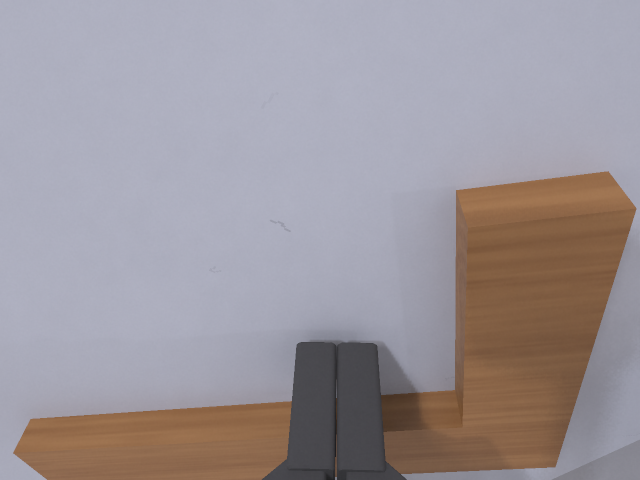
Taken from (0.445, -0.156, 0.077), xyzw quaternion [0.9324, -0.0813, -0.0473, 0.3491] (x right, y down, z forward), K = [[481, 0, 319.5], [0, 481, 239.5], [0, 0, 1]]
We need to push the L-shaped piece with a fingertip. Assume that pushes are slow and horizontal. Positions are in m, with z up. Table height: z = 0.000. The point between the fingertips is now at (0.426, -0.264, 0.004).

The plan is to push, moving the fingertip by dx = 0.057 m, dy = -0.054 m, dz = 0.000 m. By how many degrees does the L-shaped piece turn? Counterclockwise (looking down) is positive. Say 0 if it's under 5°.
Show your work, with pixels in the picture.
The push goes from (336, 372) to (540, 454).
In the picture, it goes mostly right.
The center of mass is at (338, 413). Projected to the push's height, it's at (338, 408).
The push's line passes above the center of mass.
Pushing right, above the center of mass, turns it clockwise.
Answer: -23
